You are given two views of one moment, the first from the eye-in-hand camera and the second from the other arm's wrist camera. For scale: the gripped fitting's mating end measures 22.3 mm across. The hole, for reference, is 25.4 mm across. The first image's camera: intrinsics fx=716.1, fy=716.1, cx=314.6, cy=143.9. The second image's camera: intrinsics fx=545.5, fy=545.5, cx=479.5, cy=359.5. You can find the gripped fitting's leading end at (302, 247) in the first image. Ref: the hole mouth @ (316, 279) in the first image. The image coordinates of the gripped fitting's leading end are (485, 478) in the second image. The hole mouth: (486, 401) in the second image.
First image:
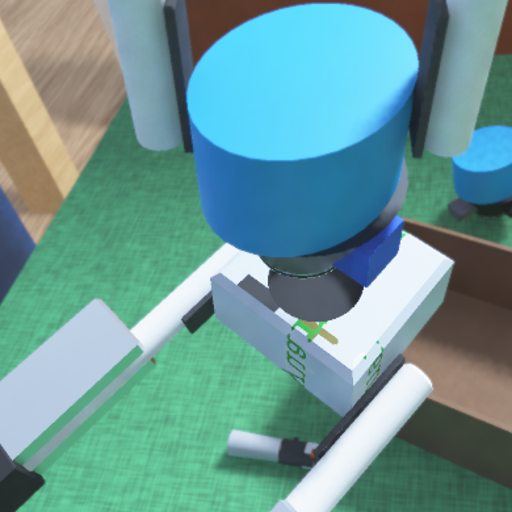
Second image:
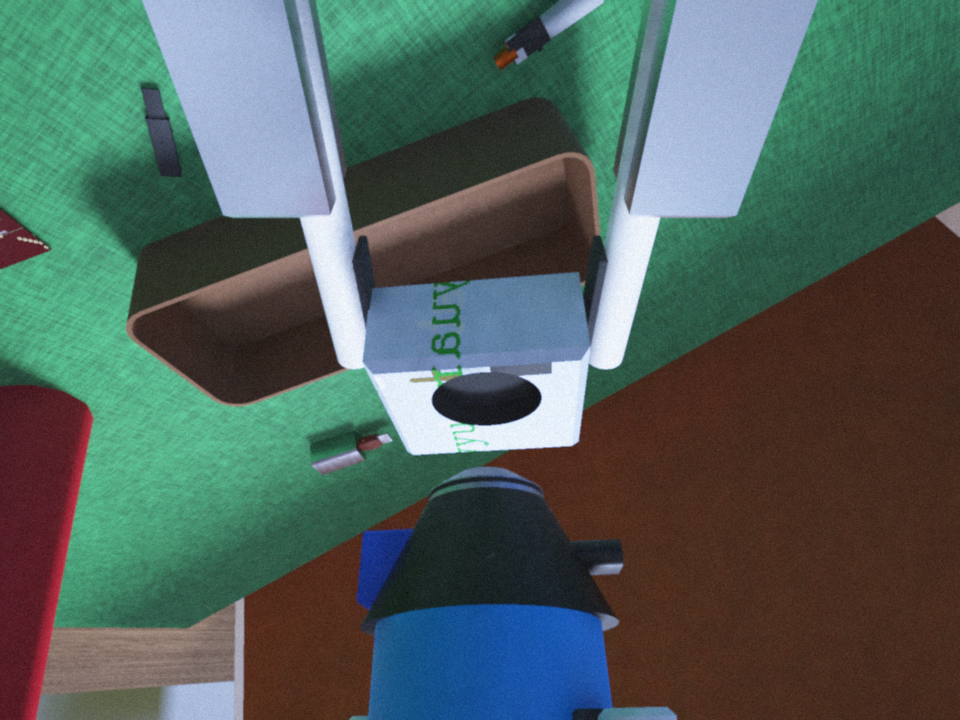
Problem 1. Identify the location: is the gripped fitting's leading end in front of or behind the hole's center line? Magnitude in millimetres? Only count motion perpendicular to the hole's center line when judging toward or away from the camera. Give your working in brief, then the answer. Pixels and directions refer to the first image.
The first image: leading end at (302, 247), hole at (316, 279)
The second image: leading end at (485, 478), hole at (486, 401)
Let g be the gap along the axis, d the offset away from the first image's camera, and s the offset to the right in the first image
s ≈ -3.8 mm
In the first image it looks 7.1 mm out along the axis: 0.55 g + 0.83 d + 0.01 s = 7.1
In the second image it looks 15.2 mm out along the axis: 0.88 g + 0.36 d + 0.32 s = 15.2
Solving: g = 20.8 mm, d = -5.2 mm
So: in front, 5.2 mm

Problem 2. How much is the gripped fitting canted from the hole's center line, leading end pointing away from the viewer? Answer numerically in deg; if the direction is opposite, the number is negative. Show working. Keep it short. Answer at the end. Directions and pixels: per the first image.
Leading end at (302, 247)
50 mm back along its center line: (305, 88)
If it were straight, that would be at (305, 88)
The difference has a component of 0.0 px toward the viewer
At about 3.55 px/mm, that's 0.0 / 3.55 = 0.0 mm
Its rear end leans asin(0.0 / 50) = 0° that way
So: 0

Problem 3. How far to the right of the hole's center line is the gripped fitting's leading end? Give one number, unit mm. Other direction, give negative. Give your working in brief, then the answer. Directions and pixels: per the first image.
Leading end at (302, 247), hole at (316, 279)
Gap along the axis ≈ 21.0 mm
Pushed straight in, it lands at (300, 295)
Its miss has a component of 14.5 px to the left
Scale that way ≈ 3.85 px/mm
Offset = 14.5 / 3.85 = 3.8 mm
So: -3.8

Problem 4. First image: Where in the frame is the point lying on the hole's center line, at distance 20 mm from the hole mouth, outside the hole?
(318, 232)

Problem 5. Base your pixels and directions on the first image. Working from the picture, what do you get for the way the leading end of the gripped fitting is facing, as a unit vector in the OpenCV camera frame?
[-0.03, 0.70, 0.72]

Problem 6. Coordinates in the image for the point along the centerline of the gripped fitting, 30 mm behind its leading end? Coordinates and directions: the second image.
(489, 648)

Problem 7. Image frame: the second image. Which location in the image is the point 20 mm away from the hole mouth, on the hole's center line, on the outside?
(489, 484)

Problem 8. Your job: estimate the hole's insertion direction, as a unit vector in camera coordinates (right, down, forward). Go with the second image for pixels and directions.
[-0.02, -0.84, 0.55]

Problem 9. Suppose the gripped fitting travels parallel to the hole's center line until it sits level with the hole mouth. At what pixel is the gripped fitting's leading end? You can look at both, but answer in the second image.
(483, 387)

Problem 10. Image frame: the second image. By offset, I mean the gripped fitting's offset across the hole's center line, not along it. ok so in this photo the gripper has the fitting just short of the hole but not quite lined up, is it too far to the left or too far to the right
too far to the left

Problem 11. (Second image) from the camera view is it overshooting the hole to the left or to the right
to the left
